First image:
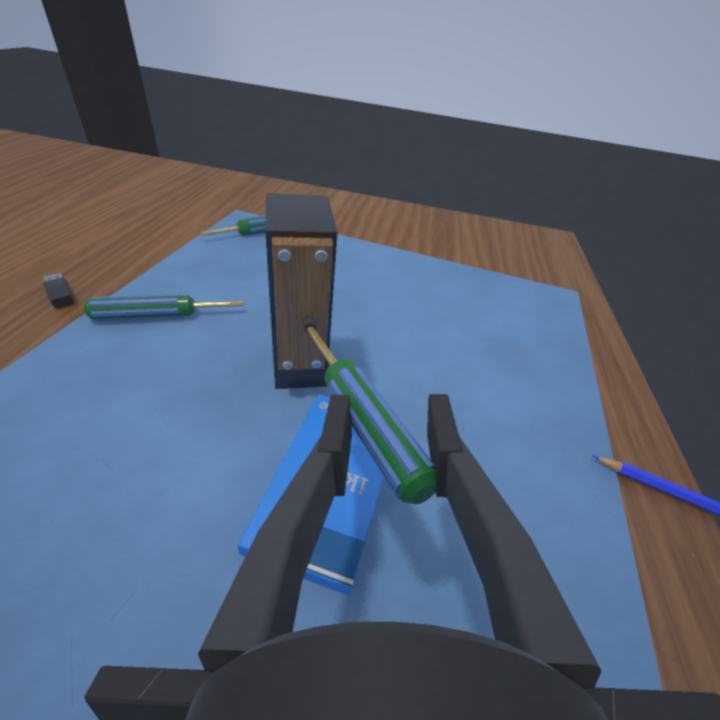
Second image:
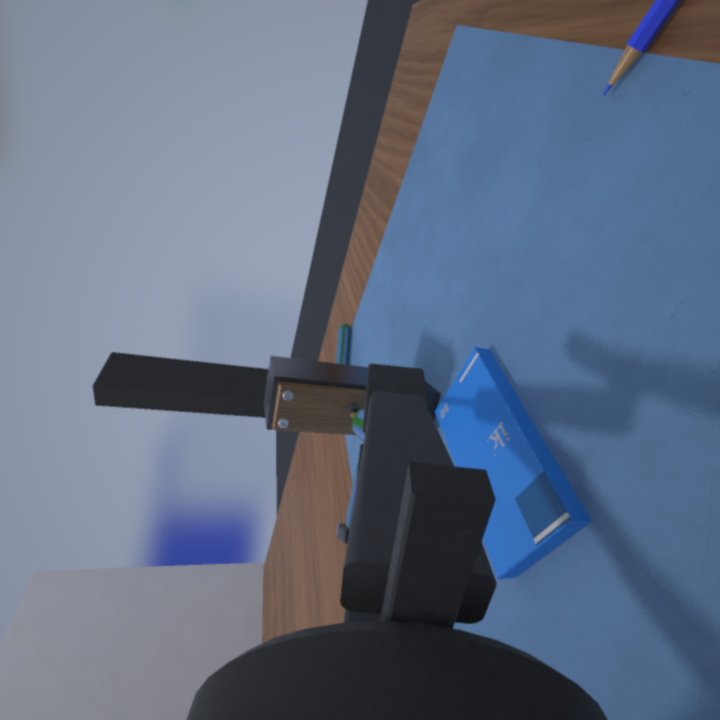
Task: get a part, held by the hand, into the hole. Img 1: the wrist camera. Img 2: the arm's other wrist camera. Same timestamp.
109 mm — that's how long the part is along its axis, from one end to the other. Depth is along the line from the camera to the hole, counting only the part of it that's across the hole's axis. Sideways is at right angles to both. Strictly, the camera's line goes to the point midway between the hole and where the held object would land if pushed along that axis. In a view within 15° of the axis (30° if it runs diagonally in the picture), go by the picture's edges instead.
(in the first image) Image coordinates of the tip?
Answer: [310, 329]
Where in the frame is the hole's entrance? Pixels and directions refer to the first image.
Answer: [310, 328]
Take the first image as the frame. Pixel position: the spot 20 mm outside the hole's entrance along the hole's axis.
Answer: [312, 353]
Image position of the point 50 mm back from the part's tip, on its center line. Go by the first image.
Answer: [350, 387]
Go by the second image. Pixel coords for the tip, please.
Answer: [353, 414]
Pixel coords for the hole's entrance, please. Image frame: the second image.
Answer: [355, 412]
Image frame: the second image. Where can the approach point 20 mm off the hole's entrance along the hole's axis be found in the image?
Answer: [364, 426]
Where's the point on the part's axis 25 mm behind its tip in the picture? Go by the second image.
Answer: [361, 420]
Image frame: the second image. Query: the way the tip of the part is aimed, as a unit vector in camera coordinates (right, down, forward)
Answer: [-0.20, 0.02, 0.98]
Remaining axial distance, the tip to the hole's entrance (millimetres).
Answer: 3.7 mm
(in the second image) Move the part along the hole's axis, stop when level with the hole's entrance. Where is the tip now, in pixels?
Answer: [351, 412]
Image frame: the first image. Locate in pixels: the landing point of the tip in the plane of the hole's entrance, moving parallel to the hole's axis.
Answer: [309, 324]
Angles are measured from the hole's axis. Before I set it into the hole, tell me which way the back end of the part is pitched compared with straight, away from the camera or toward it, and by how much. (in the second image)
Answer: Toward the camera by 17°
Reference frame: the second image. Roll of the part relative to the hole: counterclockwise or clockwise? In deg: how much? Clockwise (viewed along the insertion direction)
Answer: Unclear from this view: somewhere between 8 degrees clockwise and 30 degrees counterclockwise. A closer look or another angle would help.
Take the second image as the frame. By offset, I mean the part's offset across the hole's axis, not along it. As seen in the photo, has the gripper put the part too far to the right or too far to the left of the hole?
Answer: It has put it too far to the left.
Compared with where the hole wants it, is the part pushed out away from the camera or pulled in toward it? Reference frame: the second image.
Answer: Pulled in
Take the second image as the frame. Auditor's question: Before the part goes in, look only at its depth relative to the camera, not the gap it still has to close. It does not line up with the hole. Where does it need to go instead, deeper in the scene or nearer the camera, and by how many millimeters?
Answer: Deeper in the scene, 1.2 mm
